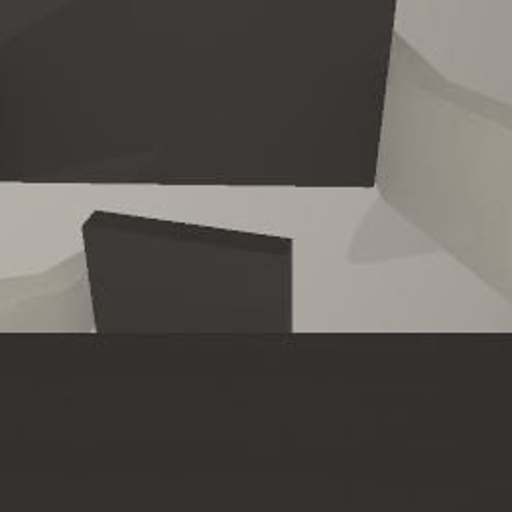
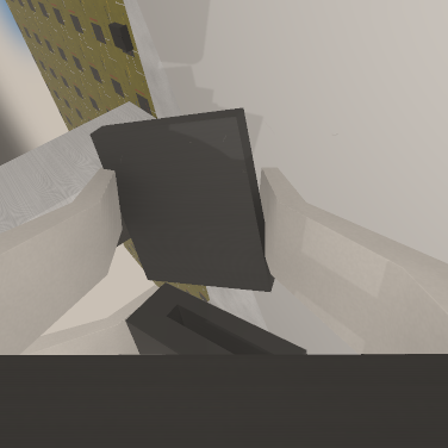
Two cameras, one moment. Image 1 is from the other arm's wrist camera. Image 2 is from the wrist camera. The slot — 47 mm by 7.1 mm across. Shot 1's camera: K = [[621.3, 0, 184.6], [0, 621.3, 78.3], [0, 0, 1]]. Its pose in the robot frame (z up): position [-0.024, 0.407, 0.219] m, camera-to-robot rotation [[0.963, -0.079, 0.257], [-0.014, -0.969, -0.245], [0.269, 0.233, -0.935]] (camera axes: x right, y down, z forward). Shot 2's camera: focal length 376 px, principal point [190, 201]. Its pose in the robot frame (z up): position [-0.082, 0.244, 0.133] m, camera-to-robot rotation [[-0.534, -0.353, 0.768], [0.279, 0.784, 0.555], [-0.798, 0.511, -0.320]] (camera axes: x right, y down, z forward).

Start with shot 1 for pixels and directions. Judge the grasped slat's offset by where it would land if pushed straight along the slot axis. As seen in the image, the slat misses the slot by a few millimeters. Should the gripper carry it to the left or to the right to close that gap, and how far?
To the left, 3.6 mm

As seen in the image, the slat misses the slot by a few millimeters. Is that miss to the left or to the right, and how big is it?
To the right, 3.6 mm

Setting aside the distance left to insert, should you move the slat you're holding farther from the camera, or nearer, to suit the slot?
Nearer

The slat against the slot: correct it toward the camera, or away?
toward the camera

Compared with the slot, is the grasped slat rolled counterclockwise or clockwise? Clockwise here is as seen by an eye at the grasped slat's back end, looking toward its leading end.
Counterclockwise

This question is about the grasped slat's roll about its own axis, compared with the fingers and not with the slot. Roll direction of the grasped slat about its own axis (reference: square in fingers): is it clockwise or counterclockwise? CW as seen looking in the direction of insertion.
Clockwise

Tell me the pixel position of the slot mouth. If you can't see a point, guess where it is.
[165, 151]

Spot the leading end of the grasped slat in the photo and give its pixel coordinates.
[183, 231]

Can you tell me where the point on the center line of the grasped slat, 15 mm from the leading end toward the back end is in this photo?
[187, 287]

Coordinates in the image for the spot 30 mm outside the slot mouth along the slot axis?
[166, 275]

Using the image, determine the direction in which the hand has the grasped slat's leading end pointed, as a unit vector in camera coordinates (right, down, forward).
[-0.06, -0.94, -0.35]

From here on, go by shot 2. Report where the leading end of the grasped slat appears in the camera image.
[207, 279]

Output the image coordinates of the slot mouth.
[217, 334]

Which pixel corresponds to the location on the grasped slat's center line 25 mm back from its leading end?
[190, 221]

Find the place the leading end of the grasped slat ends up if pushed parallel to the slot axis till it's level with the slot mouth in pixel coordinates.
[218, 321]

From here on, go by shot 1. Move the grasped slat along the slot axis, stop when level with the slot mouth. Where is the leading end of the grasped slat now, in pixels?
[183, 140]

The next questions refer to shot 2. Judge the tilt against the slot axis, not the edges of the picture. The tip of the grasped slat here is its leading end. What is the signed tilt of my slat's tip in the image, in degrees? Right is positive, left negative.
2°

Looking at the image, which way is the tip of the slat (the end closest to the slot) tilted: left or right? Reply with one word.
right
